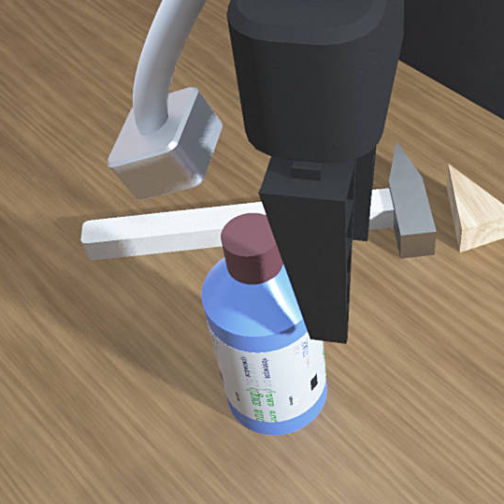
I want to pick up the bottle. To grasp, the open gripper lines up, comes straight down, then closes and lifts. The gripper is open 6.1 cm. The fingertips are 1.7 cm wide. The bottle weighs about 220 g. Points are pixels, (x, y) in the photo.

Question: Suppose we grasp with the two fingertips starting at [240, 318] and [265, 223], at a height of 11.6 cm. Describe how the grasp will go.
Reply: It's held firmly, and lifts cleanly.
